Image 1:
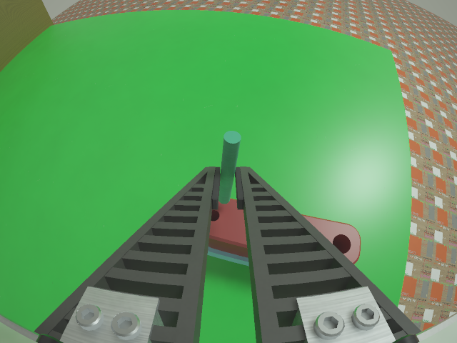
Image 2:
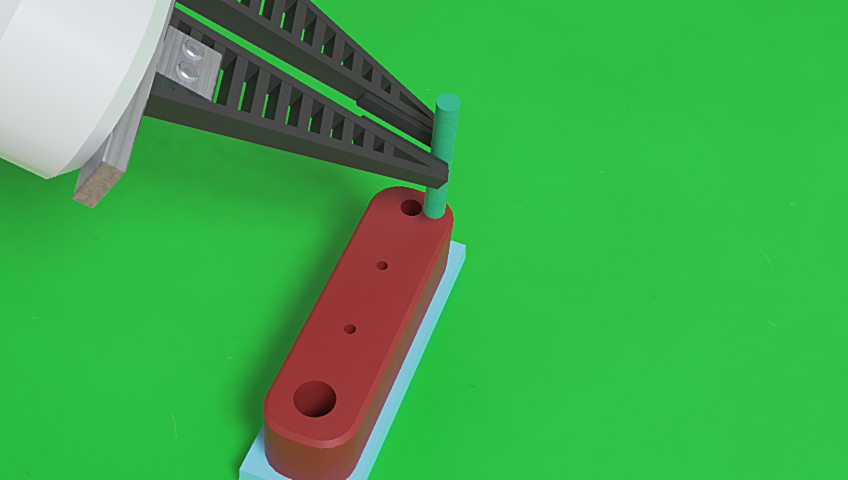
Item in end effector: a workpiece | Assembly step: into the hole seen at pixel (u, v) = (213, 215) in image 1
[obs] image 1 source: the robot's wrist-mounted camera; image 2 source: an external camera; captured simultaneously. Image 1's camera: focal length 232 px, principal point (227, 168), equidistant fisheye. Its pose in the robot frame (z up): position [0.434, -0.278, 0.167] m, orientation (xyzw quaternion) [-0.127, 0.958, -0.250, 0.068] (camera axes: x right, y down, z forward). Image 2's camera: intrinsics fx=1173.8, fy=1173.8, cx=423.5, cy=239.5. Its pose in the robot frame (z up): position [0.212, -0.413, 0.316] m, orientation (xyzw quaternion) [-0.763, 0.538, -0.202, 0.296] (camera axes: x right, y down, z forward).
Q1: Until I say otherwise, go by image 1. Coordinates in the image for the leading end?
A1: (224, 198)
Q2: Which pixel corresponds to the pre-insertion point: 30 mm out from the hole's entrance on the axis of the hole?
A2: (207, 191)
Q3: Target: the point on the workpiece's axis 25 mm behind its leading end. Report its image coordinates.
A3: (227, 175)
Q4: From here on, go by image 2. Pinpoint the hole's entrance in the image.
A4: (411, 207)
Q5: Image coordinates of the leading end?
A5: (434, 209)
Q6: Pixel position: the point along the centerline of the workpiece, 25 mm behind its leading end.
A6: (440, 162)
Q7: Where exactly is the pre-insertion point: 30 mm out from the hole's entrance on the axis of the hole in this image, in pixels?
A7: (418, 144)
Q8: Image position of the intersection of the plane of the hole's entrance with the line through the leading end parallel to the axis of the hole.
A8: (431, 225)
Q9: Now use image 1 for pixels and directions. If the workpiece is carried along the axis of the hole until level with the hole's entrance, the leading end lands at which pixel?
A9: (224, 204)
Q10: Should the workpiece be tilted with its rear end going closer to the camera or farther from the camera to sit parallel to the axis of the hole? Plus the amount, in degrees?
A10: 1.5° farther
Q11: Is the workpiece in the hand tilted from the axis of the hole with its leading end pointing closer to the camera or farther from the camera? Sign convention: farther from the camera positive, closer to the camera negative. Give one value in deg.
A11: 1.5
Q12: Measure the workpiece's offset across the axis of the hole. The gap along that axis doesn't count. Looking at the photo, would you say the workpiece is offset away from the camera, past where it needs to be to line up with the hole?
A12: Yes
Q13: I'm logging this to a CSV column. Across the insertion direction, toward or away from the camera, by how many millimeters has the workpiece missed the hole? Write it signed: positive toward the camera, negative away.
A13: -6.1
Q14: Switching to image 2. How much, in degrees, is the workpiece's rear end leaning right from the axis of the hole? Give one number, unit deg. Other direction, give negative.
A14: -0.2
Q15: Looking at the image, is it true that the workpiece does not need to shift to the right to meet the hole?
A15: Yes
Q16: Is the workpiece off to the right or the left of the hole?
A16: It's off to the right.
